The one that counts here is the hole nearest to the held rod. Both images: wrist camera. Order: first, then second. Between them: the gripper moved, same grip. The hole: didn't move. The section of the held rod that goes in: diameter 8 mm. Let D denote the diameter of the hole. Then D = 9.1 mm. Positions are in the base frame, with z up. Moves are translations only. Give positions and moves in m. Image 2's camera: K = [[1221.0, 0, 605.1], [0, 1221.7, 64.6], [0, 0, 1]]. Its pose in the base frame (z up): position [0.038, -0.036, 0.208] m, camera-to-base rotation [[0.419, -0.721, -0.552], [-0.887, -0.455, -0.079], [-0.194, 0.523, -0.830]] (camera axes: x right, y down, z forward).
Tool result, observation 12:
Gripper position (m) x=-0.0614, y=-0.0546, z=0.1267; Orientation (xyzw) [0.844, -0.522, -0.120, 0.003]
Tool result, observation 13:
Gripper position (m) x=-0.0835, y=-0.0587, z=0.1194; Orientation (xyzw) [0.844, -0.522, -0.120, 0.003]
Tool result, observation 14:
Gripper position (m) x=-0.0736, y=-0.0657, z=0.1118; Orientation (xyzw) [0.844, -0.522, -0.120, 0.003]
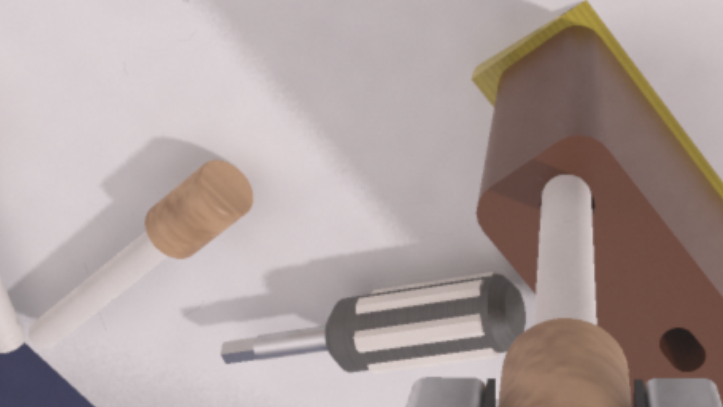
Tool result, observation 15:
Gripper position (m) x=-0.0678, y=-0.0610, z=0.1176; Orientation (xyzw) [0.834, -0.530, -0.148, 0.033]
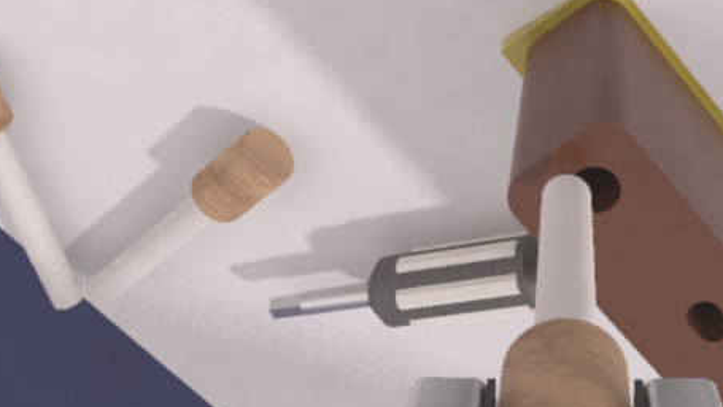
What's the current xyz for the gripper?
x=-0.0678, y=-0.0610, z=0.1176

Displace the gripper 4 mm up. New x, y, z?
x=-0.0678, y=-0.0610, z=0.1216

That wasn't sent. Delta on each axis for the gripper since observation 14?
x=0.0058, y=0.0047, z=0.0058
